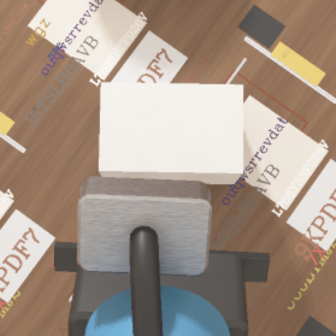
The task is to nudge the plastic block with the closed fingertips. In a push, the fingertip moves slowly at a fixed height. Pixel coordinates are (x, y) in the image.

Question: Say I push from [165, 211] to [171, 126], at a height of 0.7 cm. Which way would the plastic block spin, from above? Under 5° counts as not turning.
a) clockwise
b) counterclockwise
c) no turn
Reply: c
